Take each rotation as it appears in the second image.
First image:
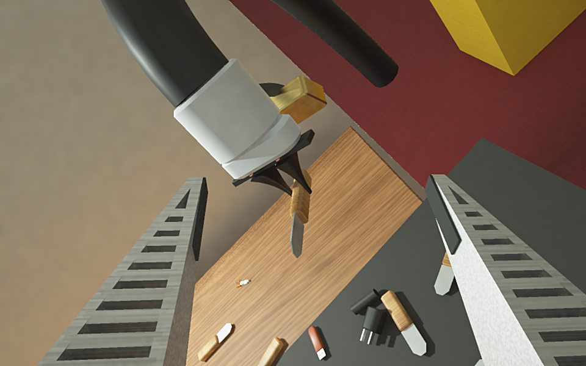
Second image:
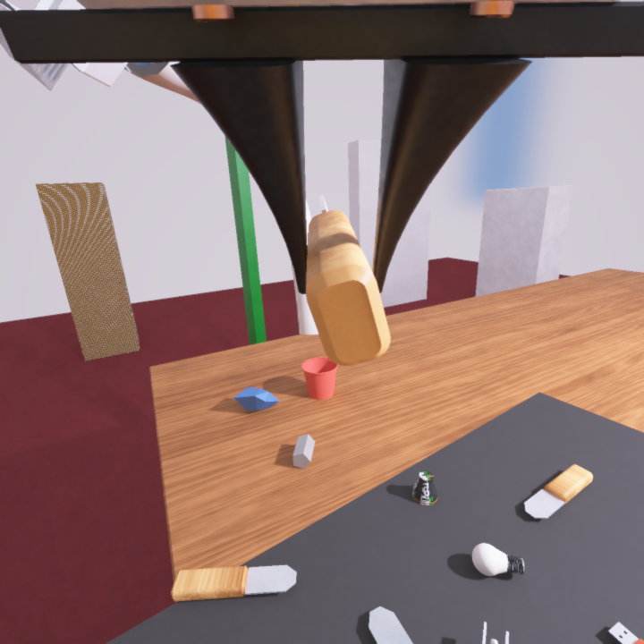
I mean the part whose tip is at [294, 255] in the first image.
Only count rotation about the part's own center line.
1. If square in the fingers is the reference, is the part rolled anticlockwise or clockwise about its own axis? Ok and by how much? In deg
17 degrees anticlockwise
